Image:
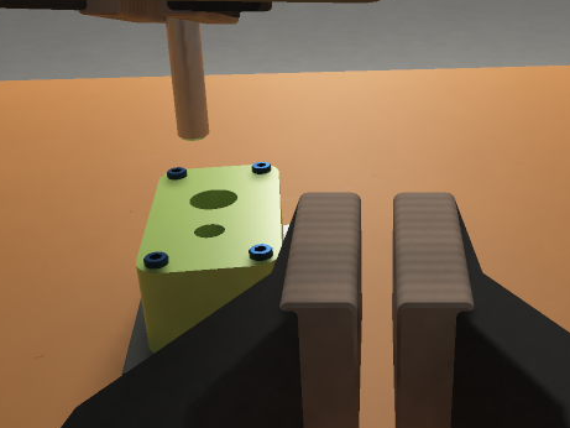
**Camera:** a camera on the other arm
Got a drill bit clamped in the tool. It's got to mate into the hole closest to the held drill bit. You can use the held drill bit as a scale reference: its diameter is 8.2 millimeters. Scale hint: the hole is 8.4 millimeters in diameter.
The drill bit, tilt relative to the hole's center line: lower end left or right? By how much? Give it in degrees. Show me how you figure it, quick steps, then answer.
Lower end at (193, 136)
30 mm back along its center line: (182, 22)
If it were straight, that would be at (180, 22)
The difference has a component of 2.1 px right
At about 4.14 px/mm, that's 2.1 / 4.14 = 0.5 mm
Its back end leans asin(0.5 / 30) = 1° that way, so its lower end points left
Answer: Left, 1°

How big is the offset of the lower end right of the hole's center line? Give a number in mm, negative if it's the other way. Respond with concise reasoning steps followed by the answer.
Lower end at (193, 136), hole at (209, 230)
Gap along the axis ≈ 28.9 mm
Pushed straight in, it lands at (205, 234)
Its miss has a component of 4.5 px left
Scale that way ≈ 3.68 px/mm
Offset = 4.5 / 3.68 = 1.2 mm
Answer: -1.2

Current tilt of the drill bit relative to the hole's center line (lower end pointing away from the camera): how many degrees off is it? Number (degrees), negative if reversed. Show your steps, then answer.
If it were straight, the drill bit would be seen about 70° from end-on
It's seen about 70° from end-on
Its back end leans 70 - 70 = 0°
Answer: 0

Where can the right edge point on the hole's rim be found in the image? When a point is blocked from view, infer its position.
(224, 229)

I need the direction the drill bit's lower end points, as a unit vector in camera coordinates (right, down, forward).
[0.00, 0.91, 0.42]
